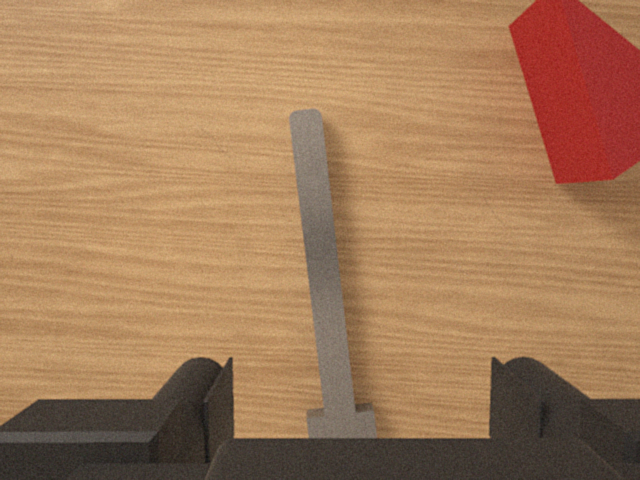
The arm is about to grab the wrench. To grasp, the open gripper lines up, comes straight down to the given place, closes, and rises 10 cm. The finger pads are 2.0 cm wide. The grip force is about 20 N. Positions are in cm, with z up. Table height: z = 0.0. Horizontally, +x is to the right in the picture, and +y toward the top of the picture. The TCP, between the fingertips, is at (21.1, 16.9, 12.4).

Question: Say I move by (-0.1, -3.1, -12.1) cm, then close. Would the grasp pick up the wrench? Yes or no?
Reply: Yes

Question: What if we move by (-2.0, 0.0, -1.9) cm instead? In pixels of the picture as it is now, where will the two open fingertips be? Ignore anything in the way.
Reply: (177, 366) and (394, 366)

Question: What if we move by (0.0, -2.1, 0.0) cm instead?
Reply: (235, 478) and (486, 478)

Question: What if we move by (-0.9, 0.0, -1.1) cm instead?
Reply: (207, 378) and (439, 378)

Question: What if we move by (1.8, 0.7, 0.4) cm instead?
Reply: (305, 374) and (574, 374)

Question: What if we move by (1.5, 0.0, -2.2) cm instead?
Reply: (298, 363) and (510, 363)

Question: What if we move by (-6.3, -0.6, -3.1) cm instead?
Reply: (56, 371) and (253, 371)

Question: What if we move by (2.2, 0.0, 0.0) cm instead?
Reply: (325, 396) and (581, 396)
